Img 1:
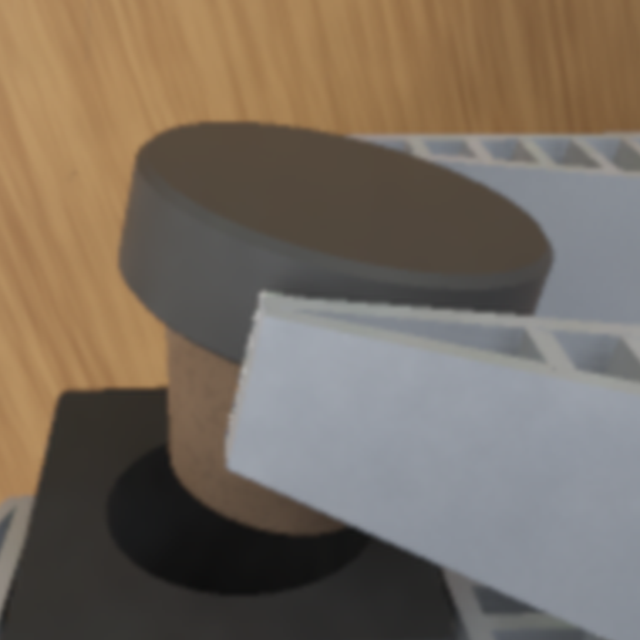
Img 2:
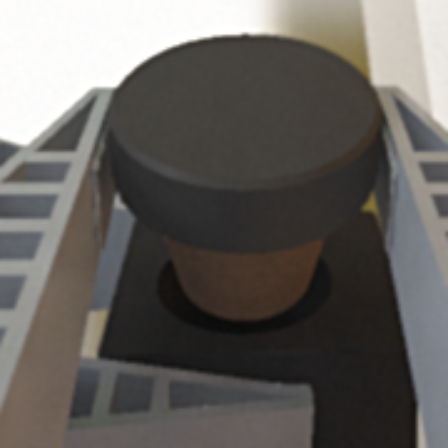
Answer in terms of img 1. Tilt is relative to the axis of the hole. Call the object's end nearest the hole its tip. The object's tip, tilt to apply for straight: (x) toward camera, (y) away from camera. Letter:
y
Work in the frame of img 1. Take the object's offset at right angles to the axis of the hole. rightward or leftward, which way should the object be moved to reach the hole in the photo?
leftward
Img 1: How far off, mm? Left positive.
-4 mm
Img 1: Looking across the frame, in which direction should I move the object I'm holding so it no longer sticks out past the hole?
To the left.
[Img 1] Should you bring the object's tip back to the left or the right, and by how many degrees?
The right, 13°
